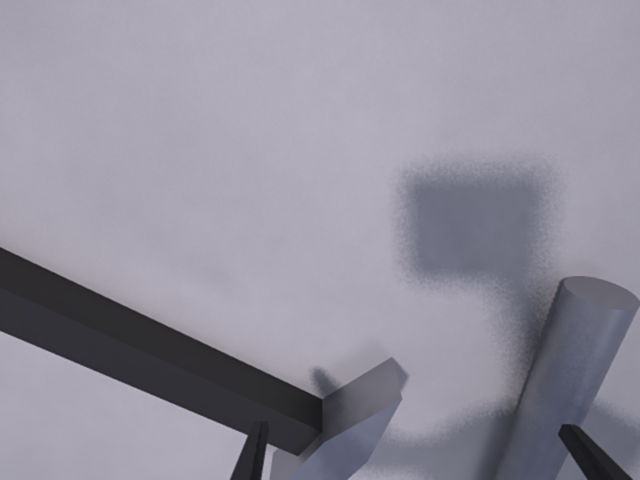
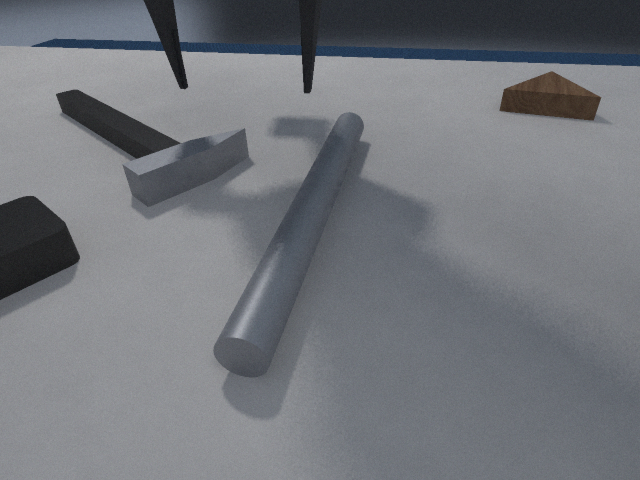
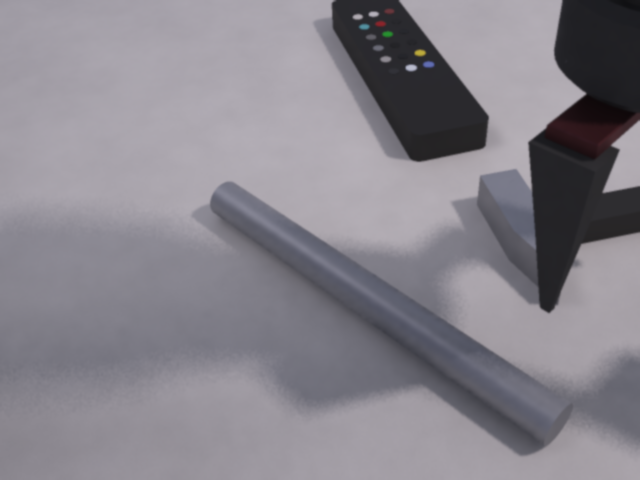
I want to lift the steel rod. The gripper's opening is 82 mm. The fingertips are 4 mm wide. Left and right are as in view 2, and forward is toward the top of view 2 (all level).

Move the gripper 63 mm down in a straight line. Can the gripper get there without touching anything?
No
